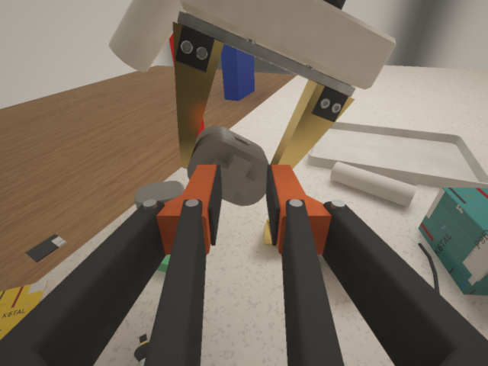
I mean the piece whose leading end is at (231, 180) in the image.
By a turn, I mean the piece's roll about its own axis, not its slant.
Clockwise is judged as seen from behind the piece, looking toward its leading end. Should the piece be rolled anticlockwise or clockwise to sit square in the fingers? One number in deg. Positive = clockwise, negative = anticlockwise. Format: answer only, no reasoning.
9
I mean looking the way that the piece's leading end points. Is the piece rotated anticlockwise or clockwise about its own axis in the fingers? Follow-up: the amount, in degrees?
9 deg anticlockwise
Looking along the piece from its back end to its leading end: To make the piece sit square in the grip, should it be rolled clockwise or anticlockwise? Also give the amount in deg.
9 deg clockwise
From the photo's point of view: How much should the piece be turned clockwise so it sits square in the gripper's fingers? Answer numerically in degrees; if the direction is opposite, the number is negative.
-9
